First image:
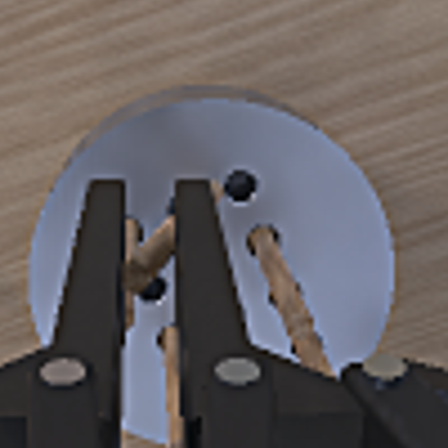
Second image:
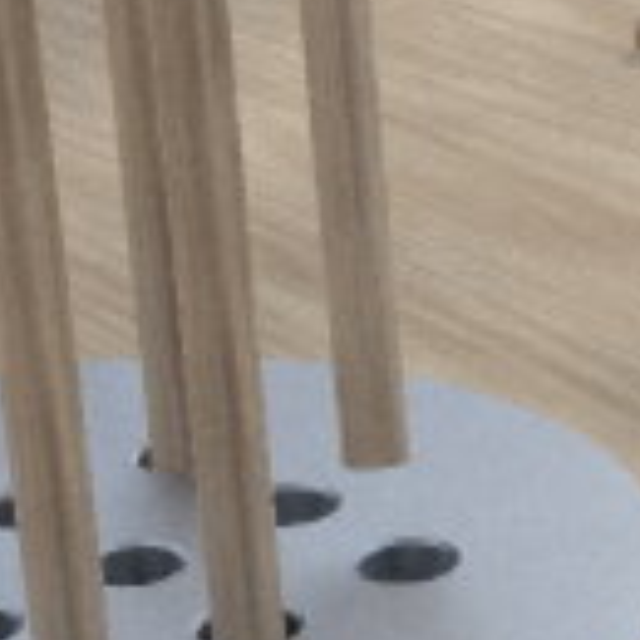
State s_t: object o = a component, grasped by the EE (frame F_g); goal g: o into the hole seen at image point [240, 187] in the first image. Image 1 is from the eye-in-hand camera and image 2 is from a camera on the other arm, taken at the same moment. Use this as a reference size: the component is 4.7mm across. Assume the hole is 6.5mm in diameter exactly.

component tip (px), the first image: (212, 192)
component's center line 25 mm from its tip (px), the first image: (190, 215)
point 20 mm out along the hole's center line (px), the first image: (250, 208)
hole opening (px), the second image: (405, 559)
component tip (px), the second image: (376, 462)
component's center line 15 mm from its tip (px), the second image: (356, 241)
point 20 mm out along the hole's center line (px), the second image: (385, 276)
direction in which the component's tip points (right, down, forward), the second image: [0.07, 0.98, 0.20]
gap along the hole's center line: 4.5 mm
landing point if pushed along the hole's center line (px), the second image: (380, 523)
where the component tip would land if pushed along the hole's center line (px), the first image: (211, 187)
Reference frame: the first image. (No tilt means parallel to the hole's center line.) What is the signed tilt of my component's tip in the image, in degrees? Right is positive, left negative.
13°
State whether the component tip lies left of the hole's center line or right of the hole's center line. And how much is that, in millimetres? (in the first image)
6.1 mm left
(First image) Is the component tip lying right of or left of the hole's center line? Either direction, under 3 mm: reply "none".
left
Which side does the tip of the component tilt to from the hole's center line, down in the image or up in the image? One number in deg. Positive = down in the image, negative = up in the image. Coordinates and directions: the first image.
2
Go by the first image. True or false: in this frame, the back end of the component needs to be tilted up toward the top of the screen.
False
